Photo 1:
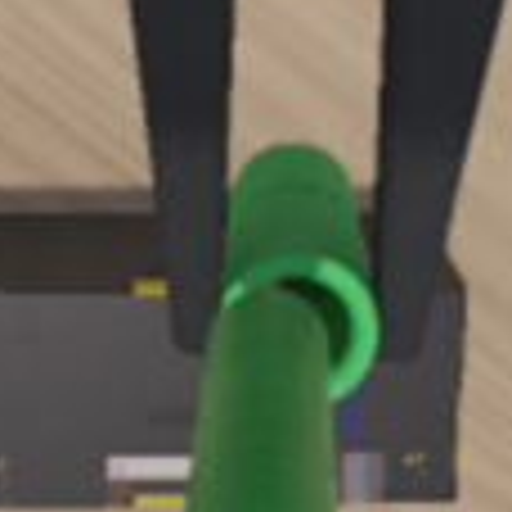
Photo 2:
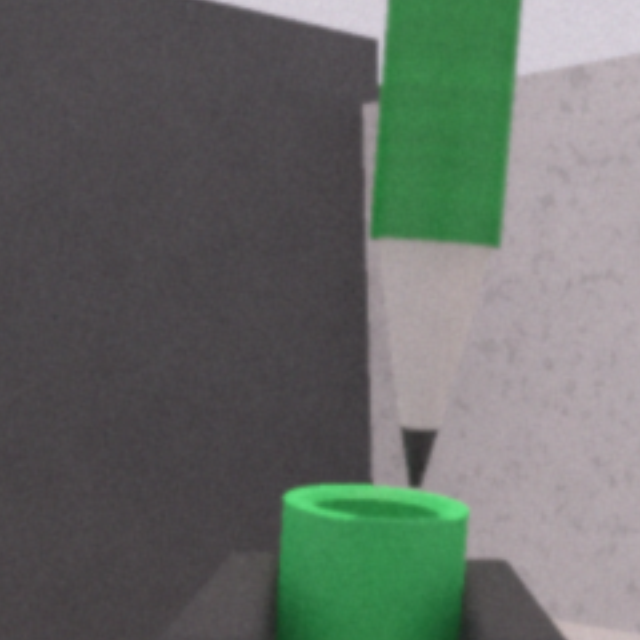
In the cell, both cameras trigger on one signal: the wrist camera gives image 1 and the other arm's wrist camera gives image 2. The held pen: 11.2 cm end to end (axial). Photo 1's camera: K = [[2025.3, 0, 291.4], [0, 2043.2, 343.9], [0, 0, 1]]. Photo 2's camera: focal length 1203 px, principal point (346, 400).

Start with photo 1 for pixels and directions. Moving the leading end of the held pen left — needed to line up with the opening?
No
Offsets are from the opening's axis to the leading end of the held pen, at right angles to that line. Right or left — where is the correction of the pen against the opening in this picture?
Right
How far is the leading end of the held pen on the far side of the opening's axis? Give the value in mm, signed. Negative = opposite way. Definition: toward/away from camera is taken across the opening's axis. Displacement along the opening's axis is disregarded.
-4.7
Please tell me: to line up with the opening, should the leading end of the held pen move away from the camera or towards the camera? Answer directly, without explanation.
Away
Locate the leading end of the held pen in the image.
(270, 289)
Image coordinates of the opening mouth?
(297, 332)
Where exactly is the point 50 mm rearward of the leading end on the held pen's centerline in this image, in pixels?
(262, 481)
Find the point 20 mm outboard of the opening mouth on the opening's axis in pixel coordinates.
(299, 399)
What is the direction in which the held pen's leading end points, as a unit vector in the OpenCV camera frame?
[0.00, -0.28, 0.96]
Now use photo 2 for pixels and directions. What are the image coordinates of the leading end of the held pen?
(414, 486)
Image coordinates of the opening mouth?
(376, 502)
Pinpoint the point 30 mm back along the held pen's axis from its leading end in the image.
(448, 83)
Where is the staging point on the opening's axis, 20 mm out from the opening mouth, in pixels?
(394, 250)
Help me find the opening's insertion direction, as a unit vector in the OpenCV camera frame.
[-0.07, 0.99, 0.11]
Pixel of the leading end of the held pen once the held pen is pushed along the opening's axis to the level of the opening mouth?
(412, 516)
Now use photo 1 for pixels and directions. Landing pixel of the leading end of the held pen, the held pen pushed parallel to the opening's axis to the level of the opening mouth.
(270, 282)
